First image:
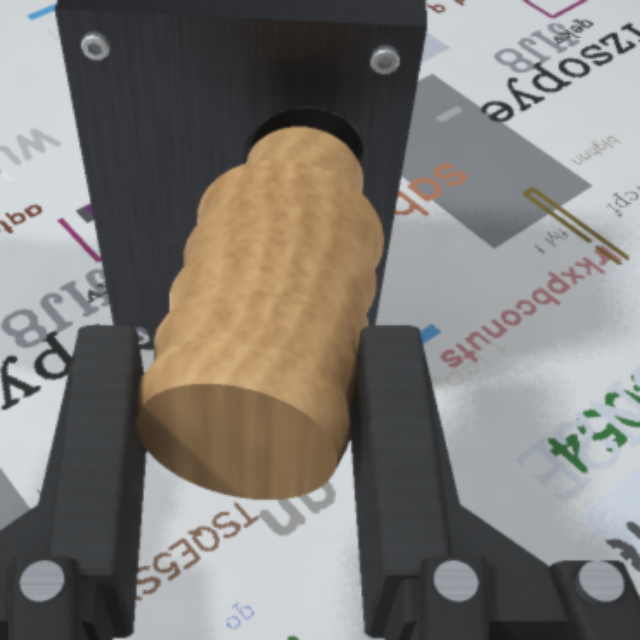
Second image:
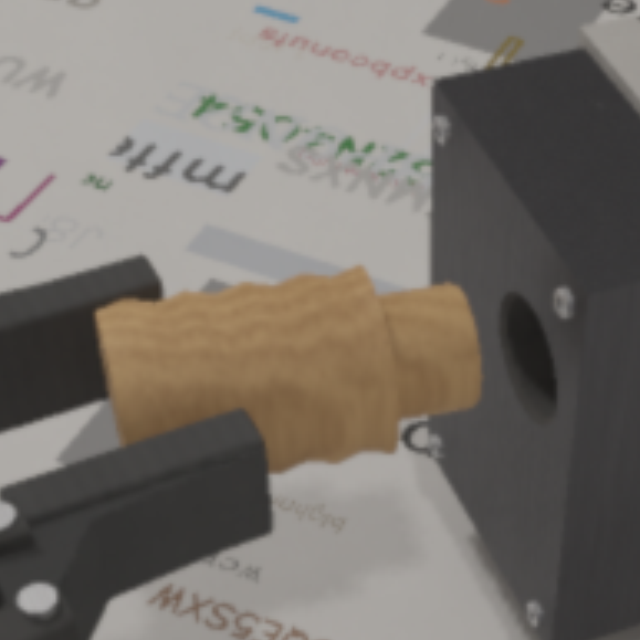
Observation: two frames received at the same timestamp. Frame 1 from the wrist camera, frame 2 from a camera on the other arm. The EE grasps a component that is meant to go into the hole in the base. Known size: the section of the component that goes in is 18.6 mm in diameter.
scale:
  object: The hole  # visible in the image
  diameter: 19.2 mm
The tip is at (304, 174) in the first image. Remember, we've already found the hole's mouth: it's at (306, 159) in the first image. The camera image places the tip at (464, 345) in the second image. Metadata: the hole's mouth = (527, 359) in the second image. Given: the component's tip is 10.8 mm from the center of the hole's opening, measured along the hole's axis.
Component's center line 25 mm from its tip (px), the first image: (275, 291)
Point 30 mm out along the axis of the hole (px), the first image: (297, 293)
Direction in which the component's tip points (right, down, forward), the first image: [0.20, -0.81, 0.56]
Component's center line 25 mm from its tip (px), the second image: (299, 372)
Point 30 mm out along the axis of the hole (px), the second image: (344, 409)
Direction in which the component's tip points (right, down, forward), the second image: [0.94, -0.20, 0.26]
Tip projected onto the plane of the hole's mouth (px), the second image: (529, 328)
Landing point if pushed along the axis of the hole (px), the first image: (307, 128)
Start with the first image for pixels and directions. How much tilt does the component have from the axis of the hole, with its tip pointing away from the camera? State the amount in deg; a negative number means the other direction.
0
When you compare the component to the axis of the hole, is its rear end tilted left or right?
Left
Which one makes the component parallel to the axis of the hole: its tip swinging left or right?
Left
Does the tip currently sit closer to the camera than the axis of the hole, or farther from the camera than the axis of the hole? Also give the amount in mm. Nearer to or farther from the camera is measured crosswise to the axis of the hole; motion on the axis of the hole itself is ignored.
6 mm closer
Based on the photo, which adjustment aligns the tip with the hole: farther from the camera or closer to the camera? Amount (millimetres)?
6 mm farther
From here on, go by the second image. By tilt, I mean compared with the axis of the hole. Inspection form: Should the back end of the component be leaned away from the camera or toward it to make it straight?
The back end should be leaned 5° toward the camera.
